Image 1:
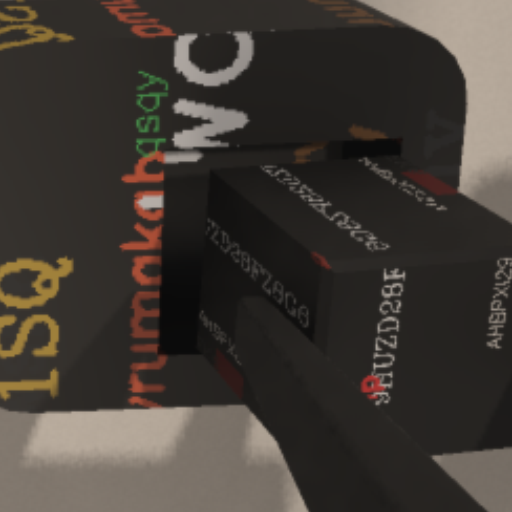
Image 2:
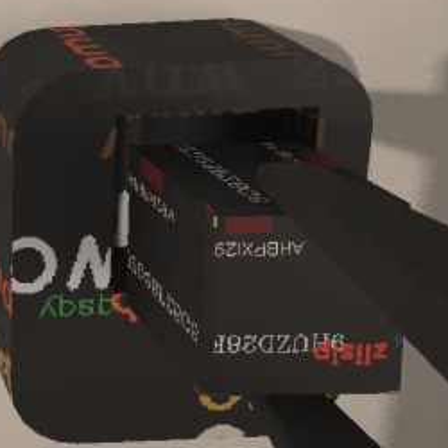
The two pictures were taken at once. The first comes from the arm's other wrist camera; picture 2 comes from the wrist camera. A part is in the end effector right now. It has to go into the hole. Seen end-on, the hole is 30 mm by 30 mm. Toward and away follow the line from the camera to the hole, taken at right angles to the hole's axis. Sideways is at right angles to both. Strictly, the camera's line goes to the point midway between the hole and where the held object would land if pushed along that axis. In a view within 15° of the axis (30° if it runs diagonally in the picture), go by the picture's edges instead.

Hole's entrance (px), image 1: x=276, y=249
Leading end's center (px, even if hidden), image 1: x=291, y=248
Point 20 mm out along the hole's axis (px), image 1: x=374, y=352
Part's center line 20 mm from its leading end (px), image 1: x=416, y=354
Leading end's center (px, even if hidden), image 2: x=208, y=221
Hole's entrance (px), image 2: x=211, y=202
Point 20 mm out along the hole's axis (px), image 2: x=300, y=288
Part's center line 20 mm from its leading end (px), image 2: x=301, y=298
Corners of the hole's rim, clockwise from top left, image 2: x=115, y=116, x=319, y=106, x=303, y=285, x=109, y=293
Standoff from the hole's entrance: 4 mm
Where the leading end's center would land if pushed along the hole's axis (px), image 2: x=193, y=206
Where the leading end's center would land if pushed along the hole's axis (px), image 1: x=274, y=231

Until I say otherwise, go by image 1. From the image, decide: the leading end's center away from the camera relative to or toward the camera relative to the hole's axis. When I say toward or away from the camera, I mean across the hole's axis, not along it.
Toward

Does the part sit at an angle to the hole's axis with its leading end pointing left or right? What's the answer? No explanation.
Left

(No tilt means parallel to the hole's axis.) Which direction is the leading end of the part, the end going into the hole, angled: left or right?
left

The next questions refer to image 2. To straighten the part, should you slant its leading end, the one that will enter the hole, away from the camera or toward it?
toward

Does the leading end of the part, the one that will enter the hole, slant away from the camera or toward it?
away
